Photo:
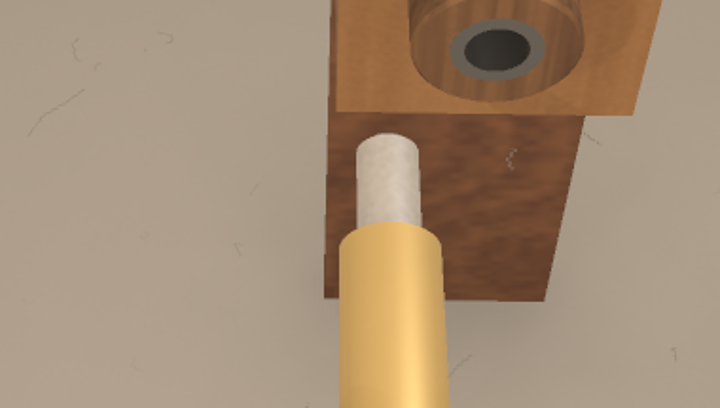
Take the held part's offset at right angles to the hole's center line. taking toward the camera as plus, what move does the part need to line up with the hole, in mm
+3 mm

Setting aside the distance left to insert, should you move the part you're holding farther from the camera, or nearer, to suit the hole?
Nearer

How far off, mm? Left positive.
10 mm

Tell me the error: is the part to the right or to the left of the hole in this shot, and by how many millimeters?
To the left, 10 millimeters
